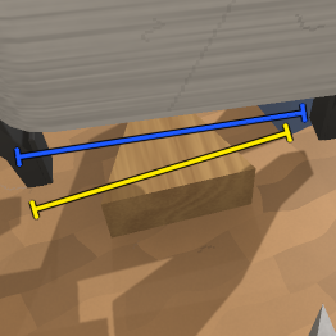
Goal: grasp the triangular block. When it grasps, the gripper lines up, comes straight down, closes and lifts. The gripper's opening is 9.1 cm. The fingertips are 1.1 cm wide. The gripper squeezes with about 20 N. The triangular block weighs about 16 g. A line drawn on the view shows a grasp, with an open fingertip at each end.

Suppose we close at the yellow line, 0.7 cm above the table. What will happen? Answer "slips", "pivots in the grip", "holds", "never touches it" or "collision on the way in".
holds
